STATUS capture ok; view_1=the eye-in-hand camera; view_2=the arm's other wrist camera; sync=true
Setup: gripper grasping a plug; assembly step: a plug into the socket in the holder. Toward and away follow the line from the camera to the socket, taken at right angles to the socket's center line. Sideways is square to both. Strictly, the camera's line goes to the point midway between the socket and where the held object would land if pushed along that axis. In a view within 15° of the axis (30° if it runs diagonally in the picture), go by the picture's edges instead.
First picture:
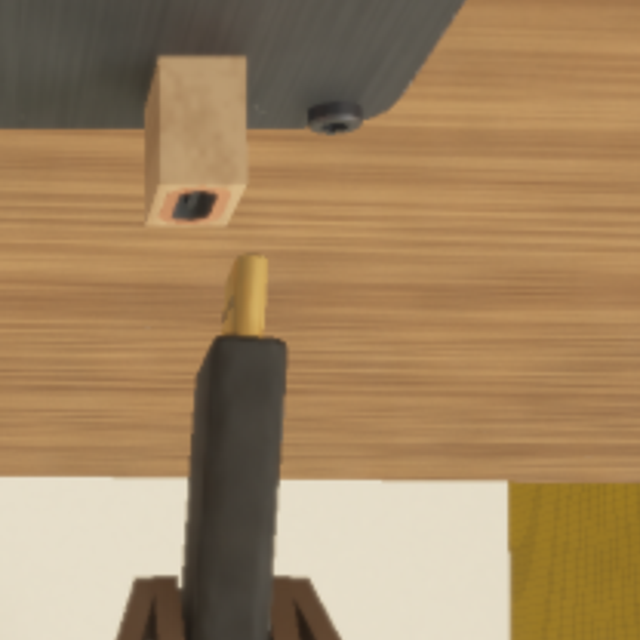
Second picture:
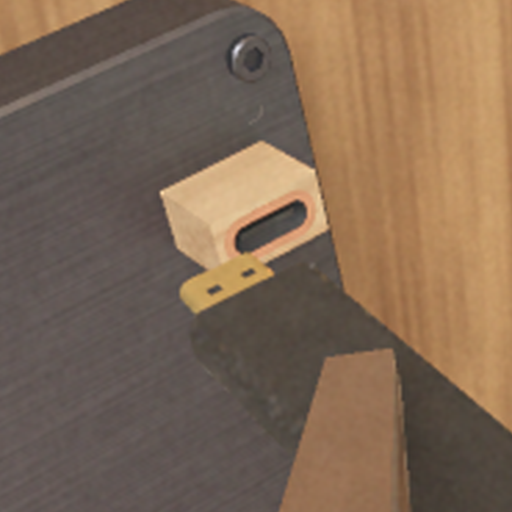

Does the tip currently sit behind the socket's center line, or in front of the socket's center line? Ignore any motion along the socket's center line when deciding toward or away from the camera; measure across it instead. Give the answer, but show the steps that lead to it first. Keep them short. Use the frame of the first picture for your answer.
The first picture: tip at x=246, y=268, socket at x=194, y=205
The second picture: tip at x=217, y=276, socket at x=270, y=227
Let g be the gap along the axis, d the offset away from the first picture's camera, and s the offset to the right in the first picture
s ≈ 4.2 mm
In the first picture it looks 4.9 mm out along the axis: 0.96 g + 0.27 d = 4.9
In the second picture it looks 6.6 mm across the axis (down is positive): -0.87 d - 0.49 s = 6.6
Solving: g = 7.9 mm, d = -10.0 mm
Answer: In front

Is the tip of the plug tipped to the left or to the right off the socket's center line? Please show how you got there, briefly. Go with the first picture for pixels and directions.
Tip at x=246, y=268
20 mm back along its center line: x=229, y=522
If it were straight, that would be at x=247, y=524
The difference has a component of 18.4 px to the left
At about 13.06 px/mm, that's 18.4 / 13.06 = 1.4 mm
Its tail end leans asin(1.4 / 20) = 4° that way, so its tip points to the right
Answer: Right

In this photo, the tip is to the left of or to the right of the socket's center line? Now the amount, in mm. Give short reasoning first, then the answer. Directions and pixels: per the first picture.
Tip at x=246, y=268, socket at x=194, y=205
Gap along the axis ≈ 7.9 mm
Pushed straight in, it lands at x=246, y=168
Its miss has a component of 52.2 px to the right
Scale that way ≈ 12.51 px/mm
Offset = 52.2 / 12.51 = 4.2 mm
Answer: 4.2 mm right

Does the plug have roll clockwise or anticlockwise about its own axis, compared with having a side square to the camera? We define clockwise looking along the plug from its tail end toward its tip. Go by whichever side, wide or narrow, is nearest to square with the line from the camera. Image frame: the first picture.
Clockwise

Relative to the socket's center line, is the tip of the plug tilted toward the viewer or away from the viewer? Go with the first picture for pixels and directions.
Away

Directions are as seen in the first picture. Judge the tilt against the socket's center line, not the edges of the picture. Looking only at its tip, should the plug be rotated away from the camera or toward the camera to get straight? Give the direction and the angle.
Toward the camera, 3°
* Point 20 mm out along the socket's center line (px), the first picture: x=195, y=445
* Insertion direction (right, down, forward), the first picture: [0.00, -1.00, 0.03]
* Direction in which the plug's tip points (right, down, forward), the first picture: [0.08, -0.99, 0.08]
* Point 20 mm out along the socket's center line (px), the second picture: x=385, y=299
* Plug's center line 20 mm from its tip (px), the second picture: x=328, y=380
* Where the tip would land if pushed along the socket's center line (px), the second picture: x=176, y=247
